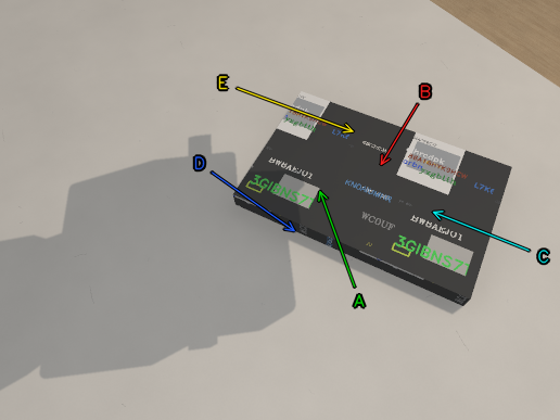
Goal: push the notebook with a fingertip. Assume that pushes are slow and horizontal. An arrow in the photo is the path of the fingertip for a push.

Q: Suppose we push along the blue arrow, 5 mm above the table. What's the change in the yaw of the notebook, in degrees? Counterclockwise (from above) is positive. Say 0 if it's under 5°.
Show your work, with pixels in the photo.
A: The push goes from (211, 172) to (294, 230).
In the photo, it goes mostly right.
The center of mass is at (372, 185).
The push's line passes below the center of mass.
Pushing right, below the center of mass, turns it counterclockwise.
Answer: 21
